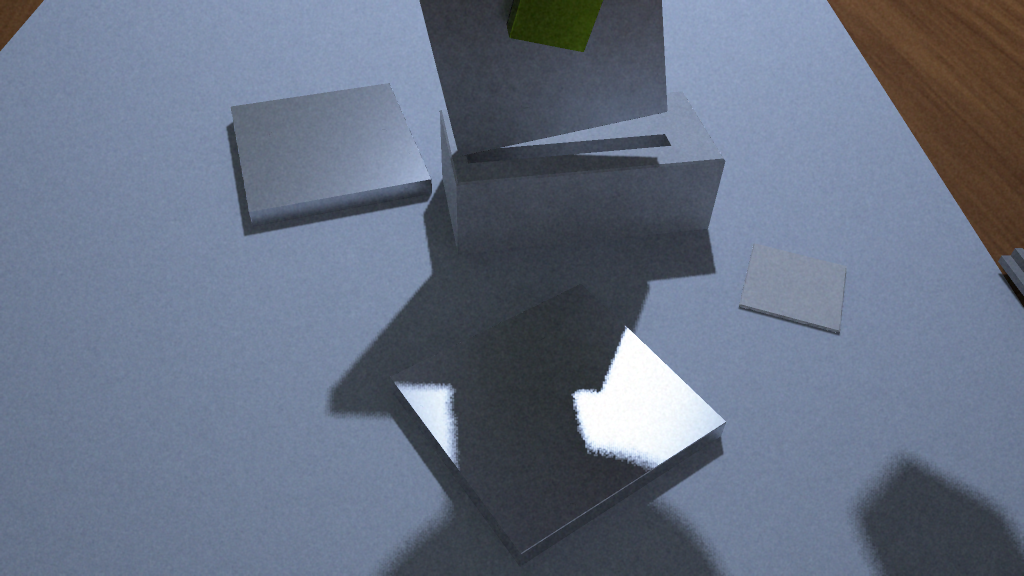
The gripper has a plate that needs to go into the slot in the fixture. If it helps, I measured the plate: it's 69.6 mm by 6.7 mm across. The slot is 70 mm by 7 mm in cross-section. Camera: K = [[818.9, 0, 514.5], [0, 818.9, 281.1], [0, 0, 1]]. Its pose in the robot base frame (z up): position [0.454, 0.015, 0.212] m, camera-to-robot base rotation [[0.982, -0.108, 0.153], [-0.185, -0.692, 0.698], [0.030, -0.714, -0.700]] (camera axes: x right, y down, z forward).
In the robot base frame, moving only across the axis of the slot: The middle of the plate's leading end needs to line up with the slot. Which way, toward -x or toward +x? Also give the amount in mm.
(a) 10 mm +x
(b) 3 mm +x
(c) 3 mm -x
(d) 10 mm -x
b
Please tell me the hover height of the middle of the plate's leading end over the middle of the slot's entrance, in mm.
8 mm
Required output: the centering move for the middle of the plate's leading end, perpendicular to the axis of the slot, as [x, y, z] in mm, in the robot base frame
[3.3, -0.1, 0.0]
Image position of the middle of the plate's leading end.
(561, 129)
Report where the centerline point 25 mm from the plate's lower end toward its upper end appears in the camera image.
(550, 60)
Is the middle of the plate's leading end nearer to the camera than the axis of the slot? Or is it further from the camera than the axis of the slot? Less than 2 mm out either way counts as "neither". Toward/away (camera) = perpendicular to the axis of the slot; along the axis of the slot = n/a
neither
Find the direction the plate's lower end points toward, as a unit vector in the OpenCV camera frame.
[0.17, 0.73, 0.66]
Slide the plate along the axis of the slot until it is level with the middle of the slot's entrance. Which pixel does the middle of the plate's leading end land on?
(559, 149)
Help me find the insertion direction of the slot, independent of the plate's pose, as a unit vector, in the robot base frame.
[0.00, 0.00, -1.00]
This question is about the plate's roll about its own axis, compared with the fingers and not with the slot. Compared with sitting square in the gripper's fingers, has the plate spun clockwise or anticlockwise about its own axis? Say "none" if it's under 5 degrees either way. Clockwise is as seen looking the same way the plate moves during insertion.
none
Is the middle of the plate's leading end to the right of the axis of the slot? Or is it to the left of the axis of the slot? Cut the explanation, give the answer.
left
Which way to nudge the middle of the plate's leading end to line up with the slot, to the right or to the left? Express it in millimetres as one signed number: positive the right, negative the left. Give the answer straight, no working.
3
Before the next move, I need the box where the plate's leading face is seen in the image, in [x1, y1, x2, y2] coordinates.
[457, 102, 667, 156]
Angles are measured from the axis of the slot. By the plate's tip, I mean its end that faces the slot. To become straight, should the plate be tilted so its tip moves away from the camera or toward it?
It should be tilted so its tip moves away from the camera.
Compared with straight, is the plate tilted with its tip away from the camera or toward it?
It's tilted with its tip toward the camera.
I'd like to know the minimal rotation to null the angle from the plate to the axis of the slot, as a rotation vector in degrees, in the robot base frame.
[5, 11, 0]
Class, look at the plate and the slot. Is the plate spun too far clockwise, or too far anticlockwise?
clockwise
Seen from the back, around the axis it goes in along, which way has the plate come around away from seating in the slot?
Clockwise
